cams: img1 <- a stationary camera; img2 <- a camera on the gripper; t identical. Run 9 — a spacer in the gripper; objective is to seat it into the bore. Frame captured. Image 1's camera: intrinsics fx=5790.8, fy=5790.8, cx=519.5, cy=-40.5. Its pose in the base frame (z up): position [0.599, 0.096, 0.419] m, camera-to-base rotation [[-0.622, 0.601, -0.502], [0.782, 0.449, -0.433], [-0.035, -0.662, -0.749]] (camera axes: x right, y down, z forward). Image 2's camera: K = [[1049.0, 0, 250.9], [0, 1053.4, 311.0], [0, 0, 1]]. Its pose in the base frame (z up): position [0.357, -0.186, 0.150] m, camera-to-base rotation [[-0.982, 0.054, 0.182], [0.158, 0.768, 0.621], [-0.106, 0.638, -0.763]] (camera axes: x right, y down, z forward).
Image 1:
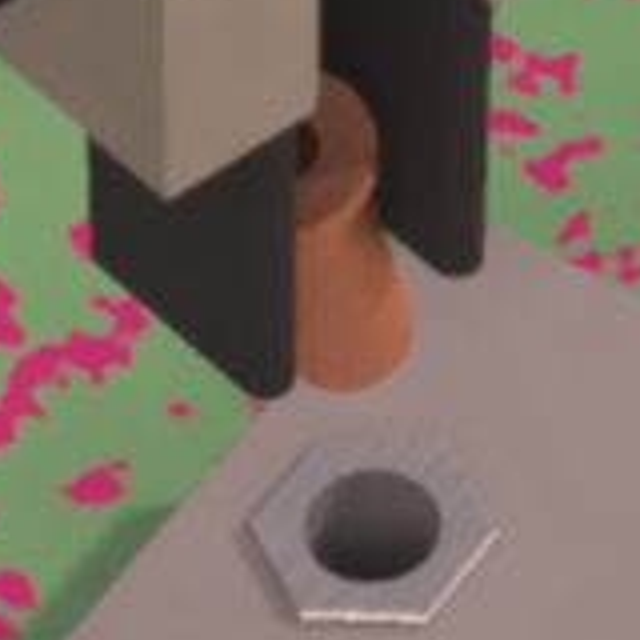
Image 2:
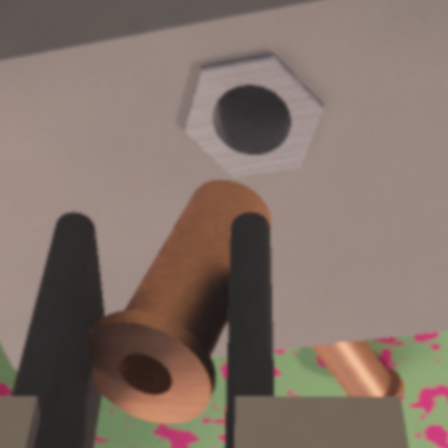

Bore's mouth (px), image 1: (372, 525)
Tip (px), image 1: (347, 331)
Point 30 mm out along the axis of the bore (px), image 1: (352, 313)
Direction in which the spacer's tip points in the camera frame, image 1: [0.15, 0.53, 0.84]
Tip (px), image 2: (230, 215)
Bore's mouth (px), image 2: (251, 120)
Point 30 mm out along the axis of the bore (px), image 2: (227, 236)
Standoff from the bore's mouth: 26.6 mm
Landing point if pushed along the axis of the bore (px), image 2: (251, 115)
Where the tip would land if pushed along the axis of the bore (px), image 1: (365, 519)
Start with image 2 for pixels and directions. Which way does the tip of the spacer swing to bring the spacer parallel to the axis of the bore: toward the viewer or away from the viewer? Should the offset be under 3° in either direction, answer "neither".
Away
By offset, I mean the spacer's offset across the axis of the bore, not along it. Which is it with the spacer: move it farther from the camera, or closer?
Move it farther from the camera, 0.9 mm.
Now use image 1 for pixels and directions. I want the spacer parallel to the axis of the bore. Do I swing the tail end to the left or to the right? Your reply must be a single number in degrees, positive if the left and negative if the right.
-8
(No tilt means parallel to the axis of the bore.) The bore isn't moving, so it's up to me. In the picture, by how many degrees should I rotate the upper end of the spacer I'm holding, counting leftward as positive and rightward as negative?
-8°
